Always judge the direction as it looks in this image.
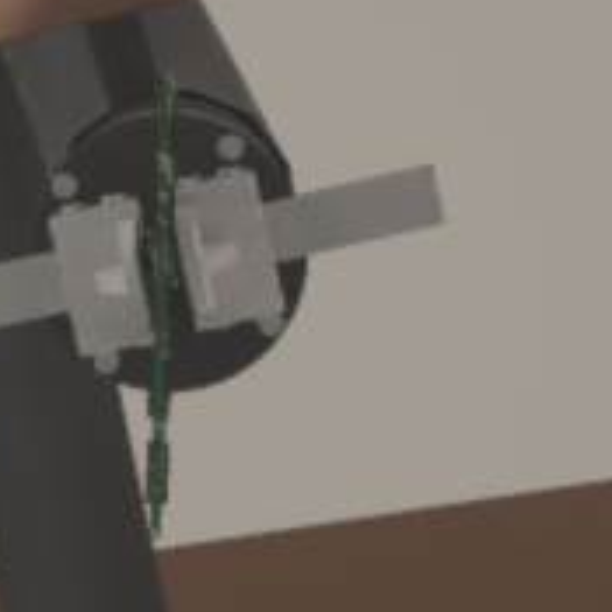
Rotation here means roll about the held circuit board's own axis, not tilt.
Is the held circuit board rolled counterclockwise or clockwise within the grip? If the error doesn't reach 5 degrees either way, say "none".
Clockwise
